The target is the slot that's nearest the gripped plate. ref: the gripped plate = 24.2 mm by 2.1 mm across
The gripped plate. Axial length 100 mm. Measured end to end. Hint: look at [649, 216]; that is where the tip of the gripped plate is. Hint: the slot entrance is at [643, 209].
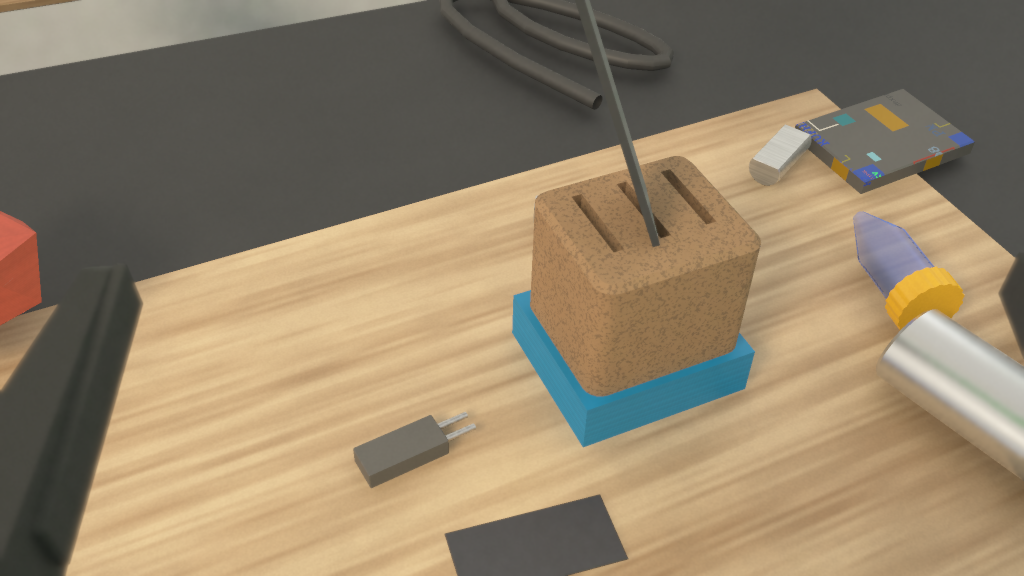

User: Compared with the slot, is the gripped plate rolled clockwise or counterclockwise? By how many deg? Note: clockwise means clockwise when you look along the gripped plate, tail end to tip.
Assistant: 20 degrees clockwise
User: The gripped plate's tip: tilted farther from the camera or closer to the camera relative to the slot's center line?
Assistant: Farther
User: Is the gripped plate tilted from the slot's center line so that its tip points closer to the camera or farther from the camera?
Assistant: Farther
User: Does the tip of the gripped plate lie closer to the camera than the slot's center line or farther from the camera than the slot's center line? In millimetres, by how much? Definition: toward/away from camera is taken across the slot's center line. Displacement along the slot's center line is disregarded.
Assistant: 3.9 mm closer
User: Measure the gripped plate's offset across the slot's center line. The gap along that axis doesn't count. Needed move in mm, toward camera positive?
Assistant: -3.9 mm
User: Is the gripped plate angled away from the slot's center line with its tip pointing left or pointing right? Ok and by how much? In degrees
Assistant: 18 degrees right
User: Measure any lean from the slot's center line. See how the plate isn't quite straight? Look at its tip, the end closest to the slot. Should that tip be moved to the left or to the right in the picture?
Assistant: Left
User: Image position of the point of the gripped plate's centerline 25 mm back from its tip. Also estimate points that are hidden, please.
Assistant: [629, 151]
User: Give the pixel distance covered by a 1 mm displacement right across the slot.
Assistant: 3.6
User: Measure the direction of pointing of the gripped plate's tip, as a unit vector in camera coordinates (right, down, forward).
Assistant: [0.30, 0.63, 0.72]
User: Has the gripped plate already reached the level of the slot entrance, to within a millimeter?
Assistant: Yes
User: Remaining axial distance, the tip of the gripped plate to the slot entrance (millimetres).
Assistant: 1.0 mm
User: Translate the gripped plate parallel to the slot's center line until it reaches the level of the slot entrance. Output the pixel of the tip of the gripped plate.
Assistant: [648, 218]
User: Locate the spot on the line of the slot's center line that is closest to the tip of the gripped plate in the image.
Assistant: [643, 206]
